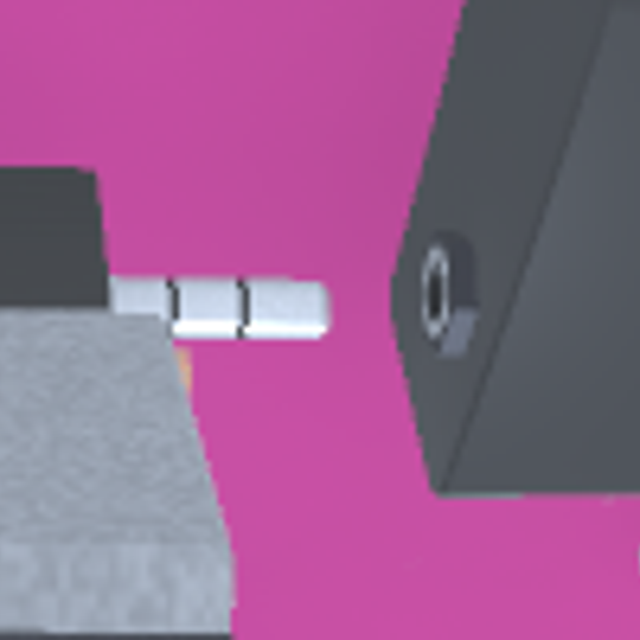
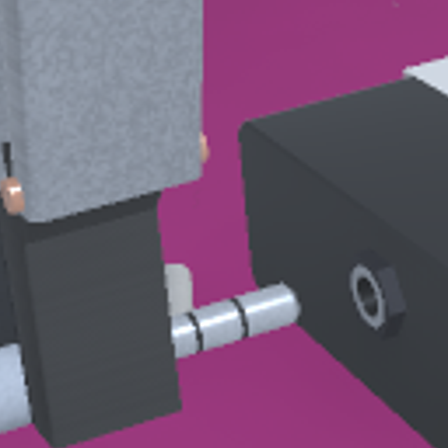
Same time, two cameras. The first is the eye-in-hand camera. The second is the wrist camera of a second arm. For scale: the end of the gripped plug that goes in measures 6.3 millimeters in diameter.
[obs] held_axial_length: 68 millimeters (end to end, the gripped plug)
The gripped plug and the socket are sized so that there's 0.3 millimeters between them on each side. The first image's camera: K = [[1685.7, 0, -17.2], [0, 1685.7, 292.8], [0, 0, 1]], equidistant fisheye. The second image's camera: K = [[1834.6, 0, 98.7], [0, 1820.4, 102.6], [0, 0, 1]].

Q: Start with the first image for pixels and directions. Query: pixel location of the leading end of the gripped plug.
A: x=325, y=310
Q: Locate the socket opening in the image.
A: x=435, y=291
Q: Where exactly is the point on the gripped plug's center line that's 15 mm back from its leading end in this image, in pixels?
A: x=188, y=308
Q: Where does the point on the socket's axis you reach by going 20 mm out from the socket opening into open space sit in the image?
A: x=258, y=288
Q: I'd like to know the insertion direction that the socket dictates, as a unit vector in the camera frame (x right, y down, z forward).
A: [1.00, 0.02, 0.02]
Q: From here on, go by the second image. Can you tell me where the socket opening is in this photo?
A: x=367, y=296
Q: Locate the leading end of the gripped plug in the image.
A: x=292, y=301
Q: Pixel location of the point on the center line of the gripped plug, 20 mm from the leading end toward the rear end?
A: x=173, y=337
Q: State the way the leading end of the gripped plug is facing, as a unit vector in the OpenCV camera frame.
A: [0.92, -0.24, 0.30]
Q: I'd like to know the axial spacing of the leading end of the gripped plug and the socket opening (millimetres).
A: 13
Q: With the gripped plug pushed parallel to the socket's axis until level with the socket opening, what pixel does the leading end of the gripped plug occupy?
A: x=366, y=279
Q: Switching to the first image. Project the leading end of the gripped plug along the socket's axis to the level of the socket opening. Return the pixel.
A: x=440, y=312
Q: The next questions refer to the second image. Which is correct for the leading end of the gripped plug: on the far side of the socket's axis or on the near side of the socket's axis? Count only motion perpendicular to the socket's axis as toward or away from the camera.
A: near side
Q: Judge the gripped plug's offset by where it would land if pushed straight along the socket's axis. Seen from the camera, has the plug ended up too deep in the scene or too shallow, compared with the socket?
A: Too shallow
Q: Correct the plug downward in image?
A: Yes
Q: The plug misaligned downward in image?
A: No
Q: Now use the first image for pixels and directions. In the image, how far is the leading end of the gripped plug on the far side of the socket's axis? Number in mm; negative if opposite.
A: -2
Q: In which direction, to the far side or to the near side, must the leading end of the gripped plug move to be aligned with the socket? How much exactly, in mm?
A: 2 mm to the far side
